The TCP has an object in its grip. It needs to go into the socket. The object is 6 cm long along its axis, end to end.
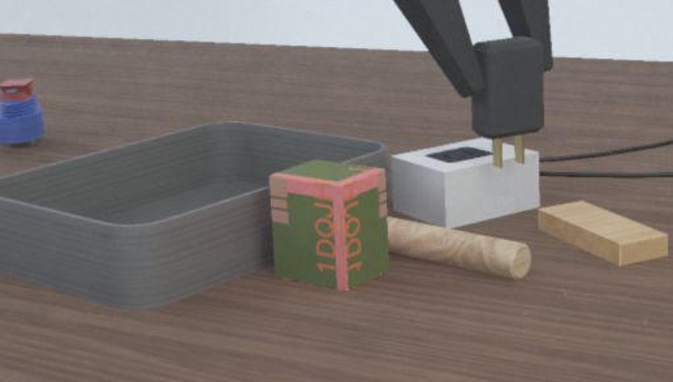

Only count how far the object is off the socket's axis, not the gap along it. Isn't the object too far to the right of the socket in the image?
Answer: Yes

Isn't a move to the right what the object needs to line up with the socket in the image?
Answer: No

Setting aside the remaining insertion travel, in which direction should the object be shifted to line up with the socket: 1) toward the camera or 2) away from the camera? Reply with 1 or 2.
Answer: 2

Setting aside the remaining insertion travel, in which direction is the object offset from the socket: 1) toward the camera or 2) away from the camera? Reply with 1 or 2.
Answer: 1

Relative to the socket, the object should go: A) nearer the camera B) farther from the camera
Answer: B
